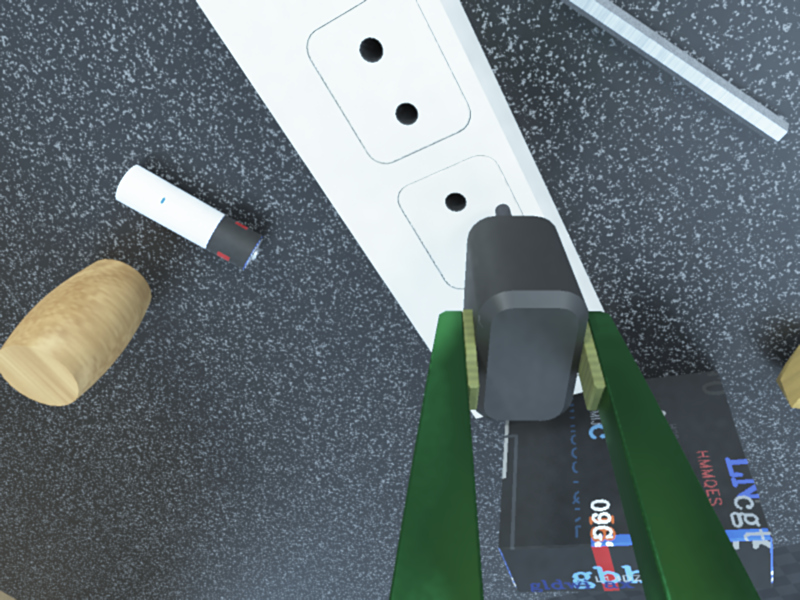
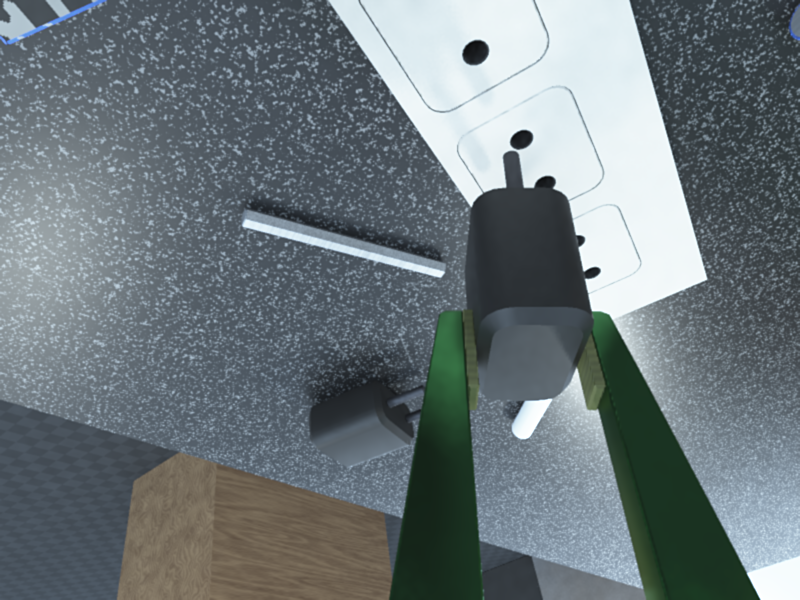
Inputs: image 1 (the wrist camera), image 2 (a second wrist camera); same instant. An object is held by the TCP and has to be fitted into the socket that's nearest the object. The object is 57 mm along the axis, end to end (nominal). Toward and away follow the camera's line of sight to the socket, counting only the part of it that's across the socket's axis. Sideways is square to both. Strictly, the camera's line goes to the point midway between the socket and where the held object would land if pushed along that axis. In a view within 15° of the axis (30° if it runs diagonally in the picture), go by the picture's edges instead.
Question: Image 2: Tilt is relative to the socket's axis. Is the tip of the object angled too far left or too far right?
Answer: Too far right
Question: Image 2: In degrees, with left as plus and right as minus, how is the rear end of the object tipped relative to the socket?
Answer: +9.4°
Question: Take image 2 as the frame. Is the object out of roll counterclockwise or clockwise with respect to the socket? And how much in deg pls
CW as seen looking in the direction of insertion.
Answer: Clockwise, 28.9°
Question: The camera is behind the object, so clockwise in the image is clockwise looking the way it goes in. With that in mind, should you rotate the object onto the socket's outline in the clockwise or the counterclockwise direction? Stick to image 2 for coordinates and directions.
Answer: Rotate it in the counterclockwise direction.
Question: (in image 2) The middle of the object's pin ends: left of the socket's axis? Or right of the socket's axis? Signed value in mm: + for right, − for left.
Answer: -8.8
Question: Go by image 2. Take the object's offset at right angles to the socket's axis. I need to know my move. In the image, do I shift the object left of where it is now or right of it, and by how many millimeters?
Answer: Right of it, 8.8 mm
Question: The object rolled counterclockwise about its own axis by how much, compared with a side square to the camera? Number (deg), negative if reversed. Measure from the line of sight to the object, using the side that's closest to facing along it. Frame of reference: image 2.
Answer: -11.8
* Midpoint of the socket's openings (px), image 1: (469,227)
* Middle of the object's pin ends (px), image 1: (499,238)
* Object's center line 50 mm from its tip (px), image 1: (524,346)
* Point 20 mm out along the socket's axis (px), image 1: (463,264)
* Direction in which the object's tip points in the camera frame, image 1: [0.00, -0.56, 0.83]
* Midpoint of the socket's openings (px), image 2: (533,162)
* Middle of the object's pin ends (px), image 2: (506,182)
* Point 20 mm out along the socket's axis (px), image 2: (555,211)
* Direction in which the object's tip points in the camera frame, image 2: [0.00, -0.80, 0.60]
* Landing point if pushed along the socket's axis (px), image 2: (500,168)
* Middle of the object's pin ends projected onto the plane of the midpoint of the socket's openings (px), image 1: (500,227)
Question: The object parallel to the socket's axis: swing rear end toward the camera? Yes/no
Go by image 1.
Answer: No
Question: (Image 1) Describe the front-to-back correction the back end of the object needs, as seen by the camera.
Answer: Leaning away from the camera
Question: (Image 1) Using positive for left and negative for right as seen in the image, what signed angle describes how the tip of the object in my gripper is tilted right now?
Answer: 8.8°
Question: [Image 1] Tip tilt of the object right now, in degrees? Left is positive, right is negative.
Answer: +8.8°
